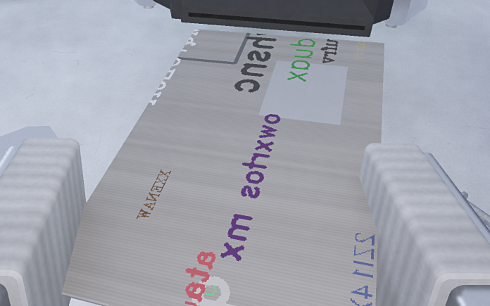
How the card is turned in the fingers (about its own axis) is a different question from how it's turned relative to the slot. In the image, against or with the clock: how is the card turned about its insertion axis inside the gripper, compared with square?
against the clock
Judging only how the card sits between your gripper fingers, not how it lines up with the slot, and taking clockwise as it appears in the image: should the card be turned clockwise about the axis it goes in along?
Yes
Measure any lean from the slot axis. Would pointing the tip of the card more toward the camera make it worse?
Yes
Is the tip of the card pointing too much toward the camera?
Yes
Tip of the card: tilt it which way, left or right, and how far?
12.9° to the left
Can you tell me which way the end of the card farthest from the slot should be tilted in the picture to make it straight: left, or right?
Right
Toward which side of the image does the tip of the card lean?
Right
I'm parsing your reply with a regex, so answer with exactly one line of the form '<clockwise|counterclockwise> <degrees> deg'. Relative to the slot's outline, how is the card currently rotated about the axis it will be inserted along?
counterclockwise 6.4 deg
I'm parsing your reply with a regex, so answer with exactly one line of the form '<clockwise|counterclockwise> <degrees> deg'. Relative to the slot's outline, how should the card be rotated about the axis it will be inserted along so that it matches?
clockwise 6.4 deg
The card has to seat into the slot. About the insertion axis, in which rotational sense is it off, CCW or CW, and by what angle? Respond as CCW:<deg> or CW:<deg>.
CCW:6.4
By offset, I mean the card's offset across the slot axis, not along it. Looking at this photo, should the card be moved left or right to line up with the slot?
It should be moved left.
